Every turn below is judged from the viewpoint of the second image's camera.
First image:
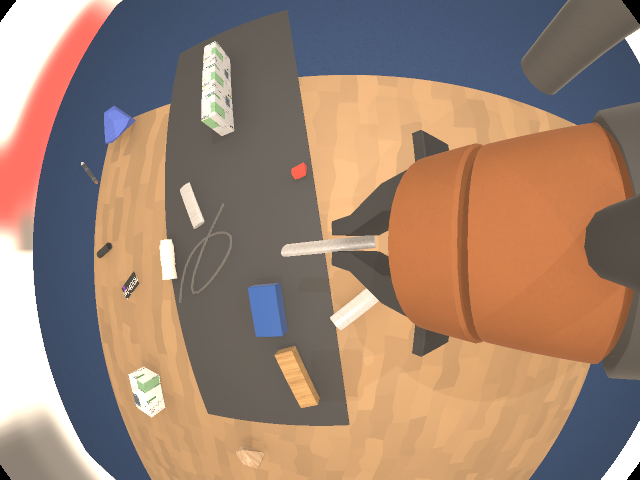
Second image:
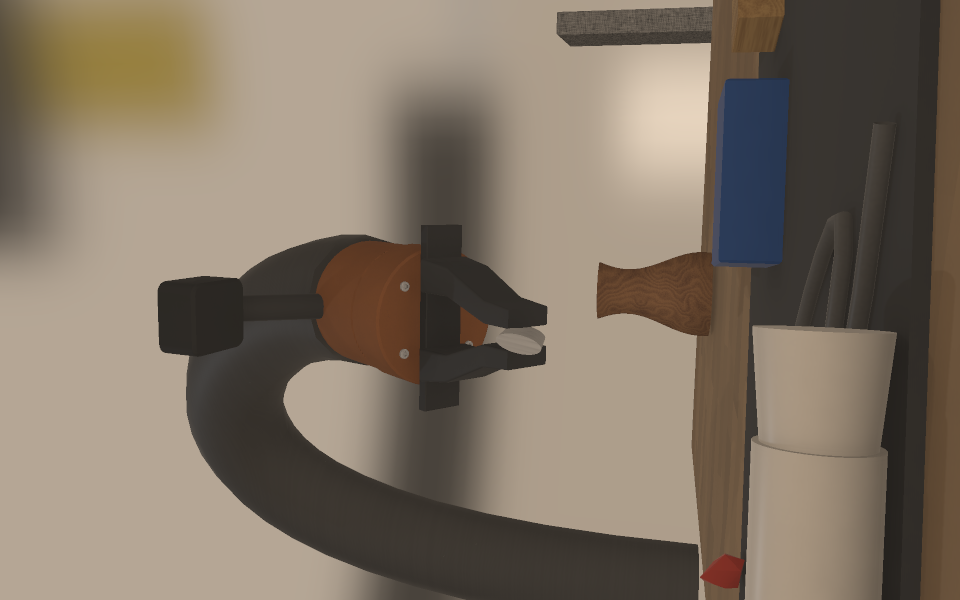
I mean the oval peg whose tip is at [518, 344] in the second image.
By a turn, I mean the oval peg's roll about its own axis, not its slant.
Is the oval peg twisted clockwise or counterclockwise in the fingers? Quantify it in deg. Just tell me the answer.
clockwise, 12°
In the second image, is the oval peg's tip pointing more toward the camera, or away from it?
toward
